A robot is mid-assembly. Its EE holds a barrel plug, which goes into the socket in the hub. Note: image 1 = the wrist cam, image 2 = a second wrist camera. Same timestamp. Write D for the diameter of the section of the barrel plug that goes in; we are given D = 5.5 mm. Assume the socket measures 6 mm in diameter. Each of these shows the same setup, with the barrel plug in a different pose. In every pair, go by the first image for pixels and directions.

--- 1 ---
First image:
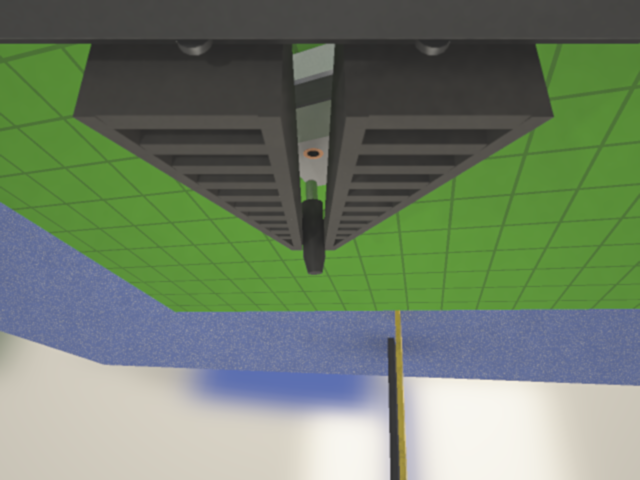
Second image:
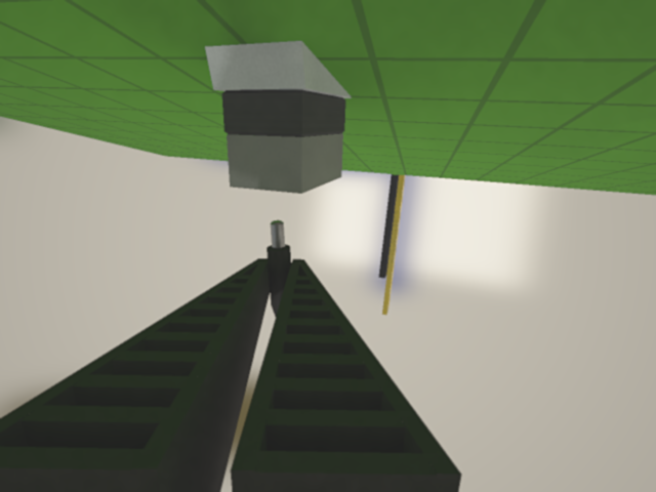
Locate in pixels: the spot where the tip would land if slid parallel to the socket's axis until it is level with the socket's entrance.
[311, 154]

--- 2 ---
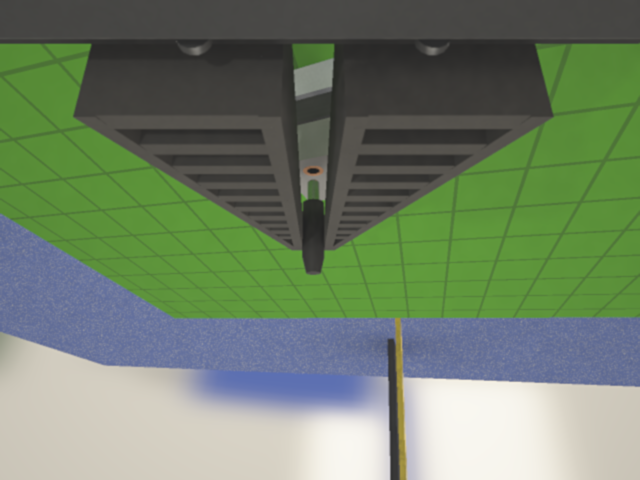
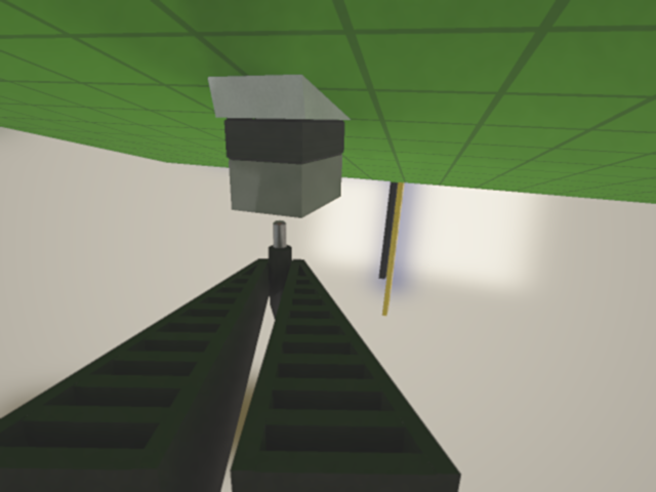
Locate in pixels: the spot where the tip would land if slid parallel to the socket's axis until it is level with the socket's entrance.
[313, 170]

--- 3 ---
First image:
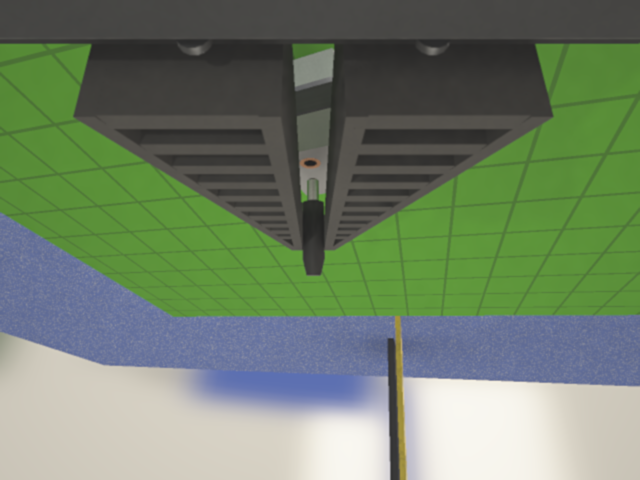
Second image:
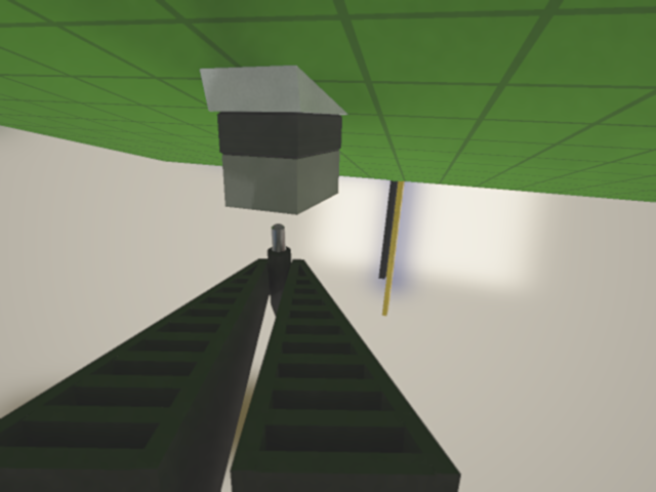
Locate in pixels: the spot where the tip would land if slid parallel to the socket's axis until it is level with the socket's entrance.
[312, 163]

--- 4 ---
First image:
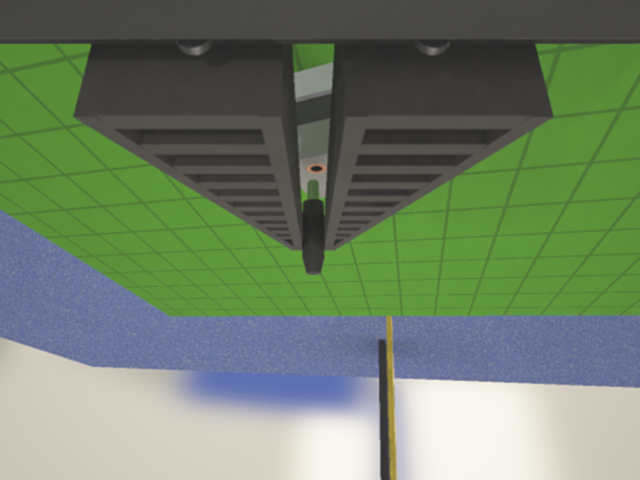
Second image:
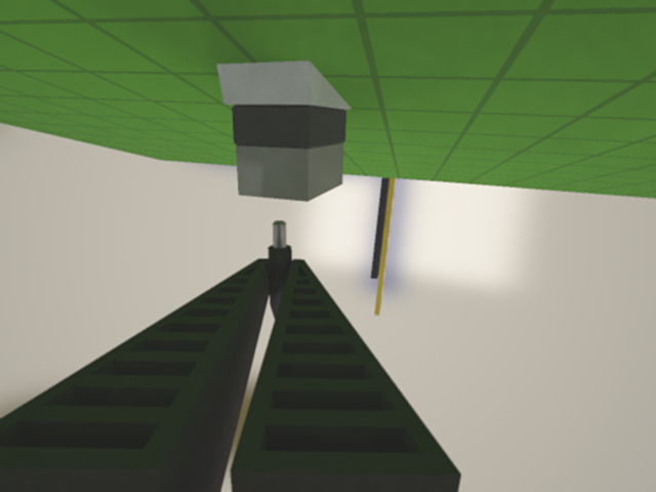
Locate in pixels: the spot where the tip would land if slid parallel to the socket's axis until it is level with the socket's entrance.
[313, 162]

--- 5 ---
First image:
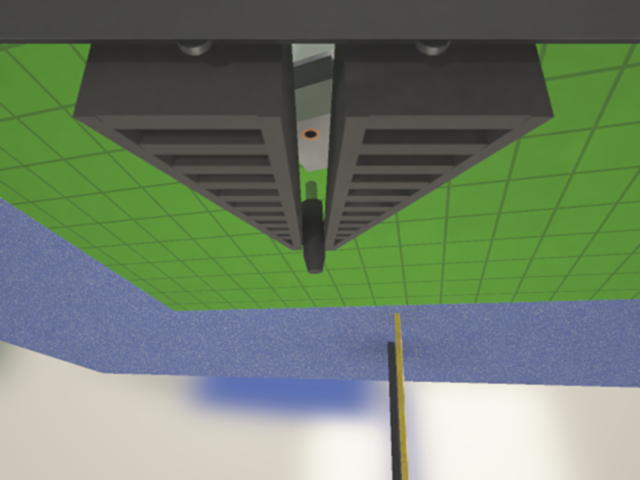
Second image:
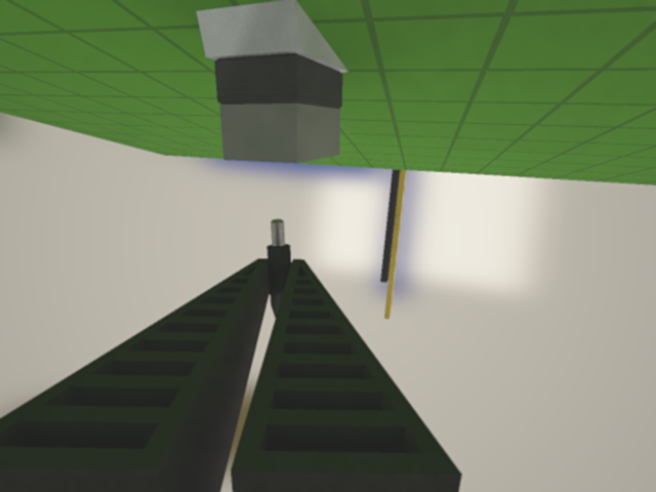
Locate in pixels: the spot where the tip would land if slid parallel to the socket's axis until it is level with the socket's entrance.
[310, 138]

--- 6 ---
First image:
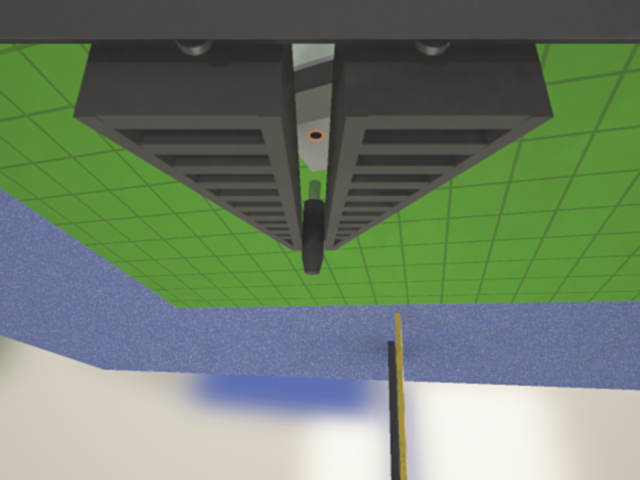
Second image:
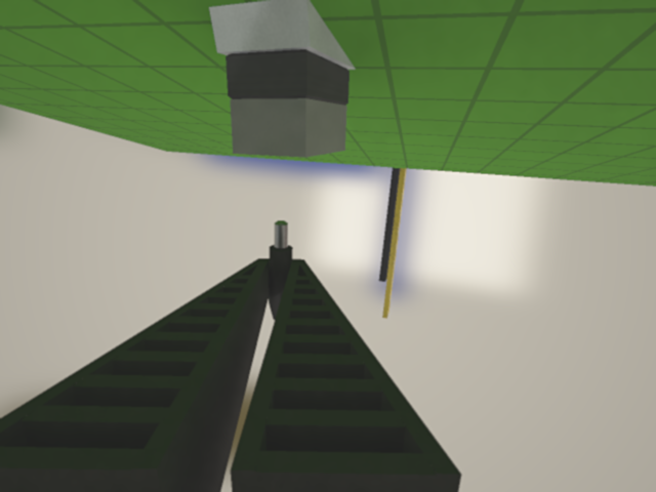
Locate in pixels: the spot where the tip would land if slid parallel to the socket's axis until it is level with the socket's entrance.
[314, 133]
